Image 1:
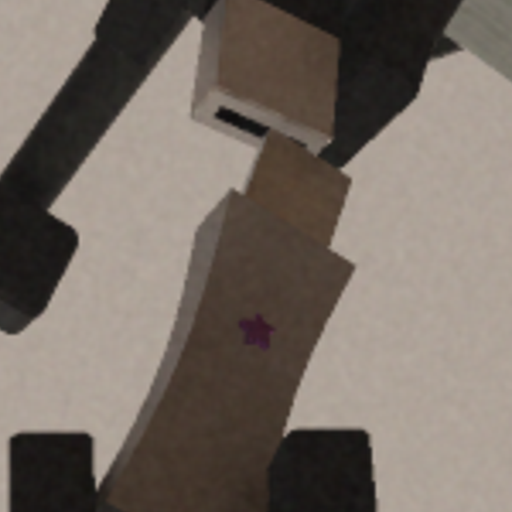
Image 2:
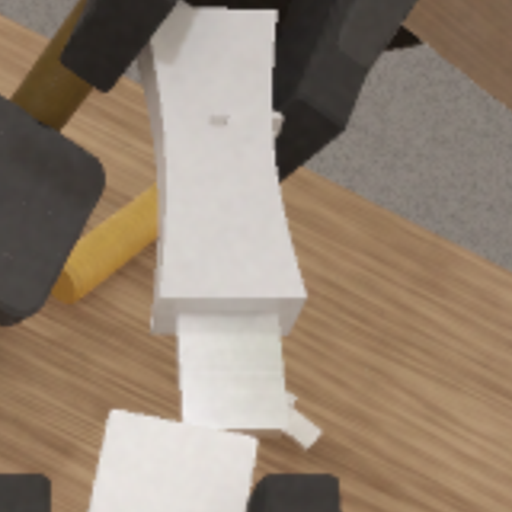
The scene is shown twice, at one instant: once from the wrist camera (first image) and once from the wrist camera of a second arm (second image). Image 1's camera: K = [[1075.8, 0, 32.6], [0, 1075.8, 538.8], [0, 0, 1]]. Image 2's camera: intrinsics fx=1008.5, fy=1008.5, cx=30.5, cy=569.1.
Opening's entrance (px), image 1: [260, 130]
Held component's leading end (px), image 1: [308, 157]
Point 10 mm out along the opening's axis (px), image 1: [252, 199]
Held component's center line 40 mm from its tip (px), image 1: [209, 427]
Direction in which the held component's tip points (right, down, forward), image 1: [0.36, -0.83, 0.42]
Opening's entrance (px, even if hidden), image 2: [180, 433]
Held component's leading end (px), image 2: [234, 432]
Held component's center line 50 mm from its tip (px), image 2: [207, 69]
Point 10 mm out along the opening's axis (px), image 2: [195, 353]
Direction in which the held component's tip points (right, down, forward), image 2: [0.01, 0.95, -0.30]
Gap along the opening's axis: 2 mm
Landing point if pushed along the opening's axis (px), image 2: [231, 449]
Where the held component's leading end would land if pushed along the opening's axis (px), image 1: [309, 143]

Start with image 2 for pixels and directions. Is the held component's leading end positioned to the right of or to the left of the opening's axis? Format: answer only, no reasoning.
Right

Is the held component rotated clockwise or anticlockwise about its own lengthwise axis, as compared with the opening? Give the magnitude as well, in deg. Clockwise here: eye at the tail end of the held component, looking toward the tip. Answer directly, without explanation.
Anticlockwise, 1.6 deg

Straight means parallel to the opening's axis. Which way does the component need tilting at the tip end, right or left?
Left

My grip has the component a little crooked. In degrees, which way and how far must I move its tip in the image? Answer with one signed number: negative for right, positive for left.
12.6°

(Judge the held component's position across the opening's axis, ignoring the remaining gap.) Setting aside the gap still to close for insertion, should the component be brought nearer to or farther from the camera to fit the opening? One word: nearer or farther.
nearer

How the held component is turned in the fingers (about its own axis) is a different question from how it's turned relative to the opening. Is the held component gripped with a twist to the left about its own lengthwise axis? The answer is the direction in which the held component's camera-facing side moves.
Yes

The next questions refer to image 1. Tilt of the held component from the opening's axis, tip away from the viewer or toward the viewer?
Away

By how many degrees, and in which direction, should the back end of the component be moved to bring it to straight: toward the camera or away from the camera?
6.9°, away from the camera

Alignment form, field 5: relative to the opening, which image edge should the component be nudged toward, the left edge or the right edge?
Left edge
